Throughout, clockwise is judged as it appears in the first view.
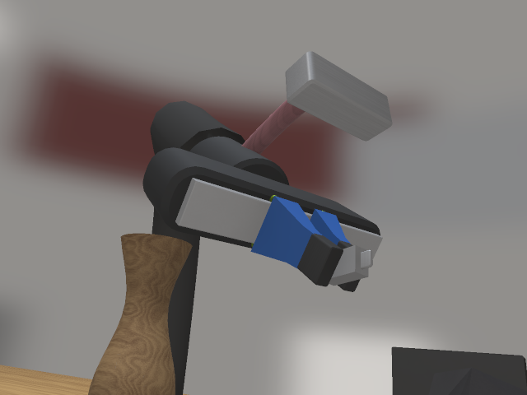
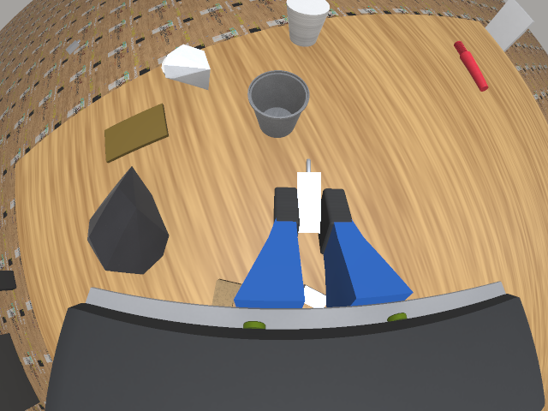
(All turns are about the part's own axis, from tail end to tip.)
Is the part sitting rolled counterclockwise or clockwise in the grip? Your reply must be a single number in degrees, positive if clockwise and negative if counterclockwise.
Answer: 7
